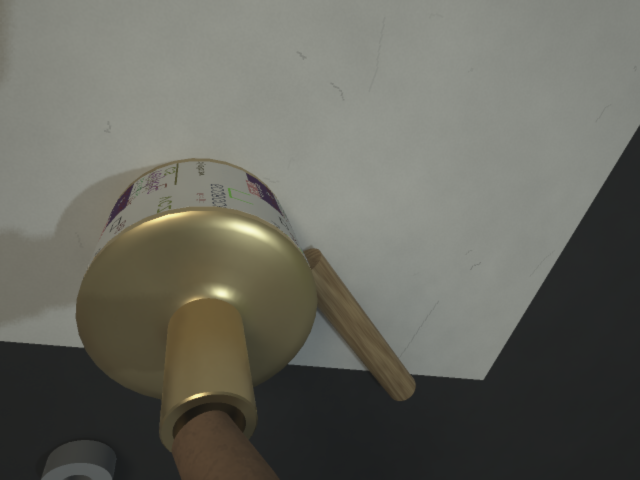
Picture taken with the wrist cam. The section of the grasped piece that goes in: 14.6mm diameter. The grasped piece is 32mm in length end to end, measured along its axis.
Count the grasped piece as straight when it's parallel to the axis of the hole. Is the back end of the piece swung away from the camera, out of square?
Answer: No

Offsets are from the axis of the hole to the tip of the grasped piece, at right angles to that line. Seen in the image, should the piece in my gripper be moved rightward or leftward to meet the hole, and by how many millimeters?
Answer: Rightward, 1.5 mm

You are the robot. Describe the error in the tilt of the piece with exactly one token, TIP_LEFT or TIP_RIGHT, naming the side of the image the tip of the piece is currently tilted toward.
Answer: TIP_LEFT

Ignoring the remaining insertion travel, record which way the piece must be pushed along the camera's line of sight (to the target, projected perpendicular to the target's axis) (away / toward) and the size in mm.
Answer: Away, 1.9 mm

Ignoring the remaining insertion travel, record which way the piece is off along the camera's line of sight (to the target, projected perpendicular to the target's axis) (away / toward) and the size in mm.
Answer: Toward, 1.9 mm
